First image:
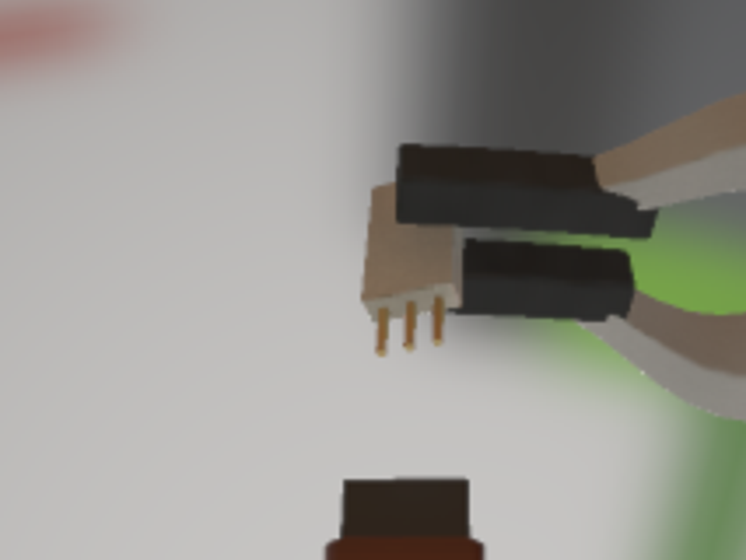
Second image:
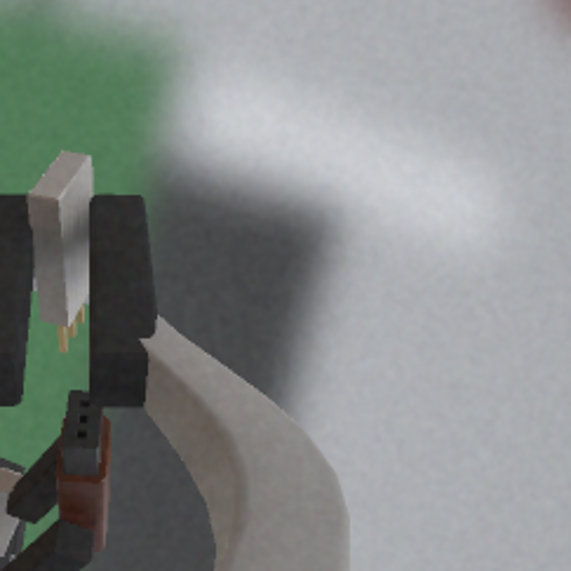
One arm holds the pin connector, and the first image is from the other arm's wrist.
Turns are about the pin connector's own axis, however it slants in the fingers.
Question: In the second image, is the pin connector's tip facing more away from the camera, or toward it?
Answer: away

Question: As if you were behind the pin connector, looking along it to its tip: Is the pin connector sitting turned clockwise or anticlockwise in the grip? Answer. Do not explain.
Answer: clockwise

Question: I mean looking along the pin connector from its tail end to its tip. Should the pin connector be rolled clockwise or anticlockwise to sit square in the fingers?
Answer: anticlockwise
